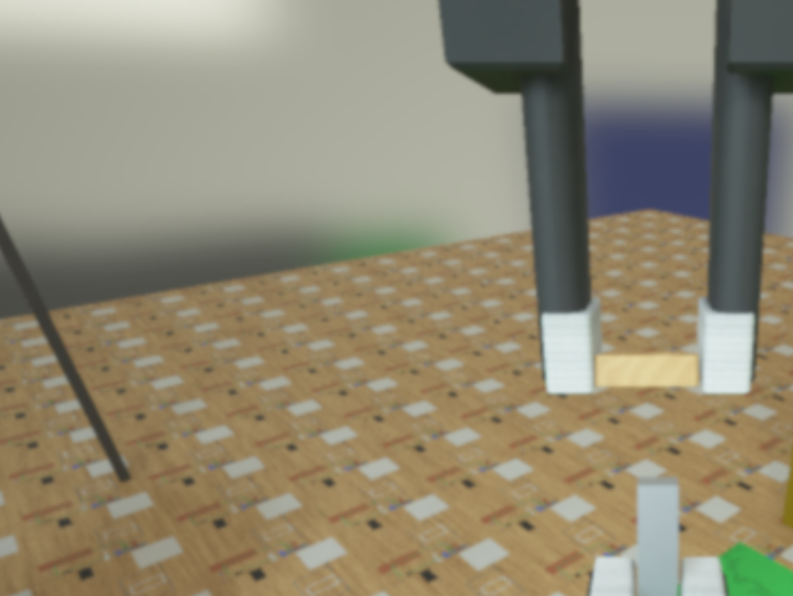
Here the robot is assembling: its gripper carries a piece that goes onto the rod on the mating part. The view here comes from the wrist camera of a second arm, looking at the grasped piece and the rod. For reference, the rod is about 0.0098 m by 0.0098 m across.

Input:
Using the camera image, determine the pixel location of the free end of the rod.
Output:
x=657, y=481
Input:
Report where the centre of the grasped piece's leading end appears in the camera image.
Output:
x=649, y=383
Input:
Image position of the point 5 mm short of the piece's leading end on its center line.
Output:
x=649, y=361
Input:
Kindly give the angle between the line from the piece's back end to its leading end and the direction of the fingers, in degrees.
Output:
11
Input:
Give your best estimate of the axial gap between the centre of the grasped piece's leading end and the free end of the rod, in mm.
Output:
23.7
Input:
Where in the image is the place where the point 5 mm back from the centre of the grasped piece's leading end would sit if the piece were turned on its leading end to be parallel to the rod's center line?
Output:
x=649, y=361
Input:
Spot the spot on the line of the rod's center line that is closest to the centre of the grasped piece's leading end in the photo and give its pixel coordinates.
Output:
x=657, y=383
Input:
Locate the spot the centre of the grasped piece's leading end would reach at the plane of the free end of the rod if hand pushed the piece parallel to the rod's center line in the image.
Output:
x=649, y=480
